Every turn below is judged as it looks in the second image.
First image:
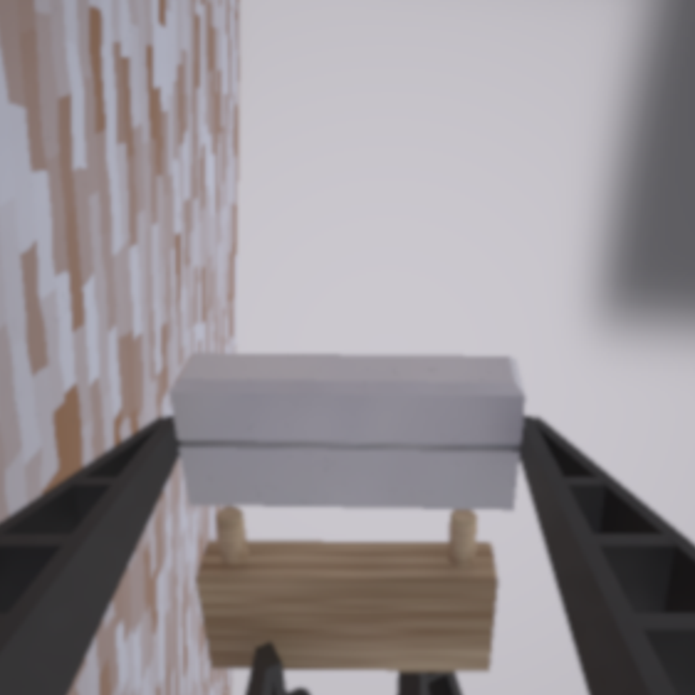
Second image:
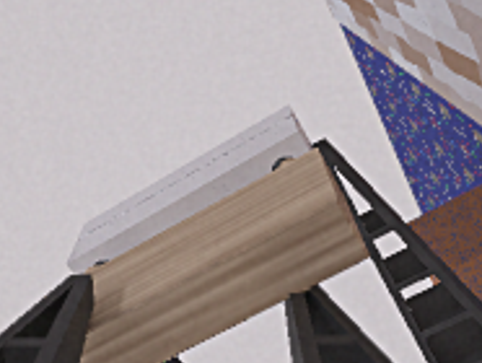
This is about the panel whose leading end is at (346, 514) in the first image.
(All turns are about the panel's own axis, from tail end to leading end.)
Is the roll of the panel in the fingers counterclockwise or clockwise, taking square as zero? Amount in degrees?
29° counterclockwise
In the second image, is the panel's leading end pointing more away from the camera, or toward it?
Away
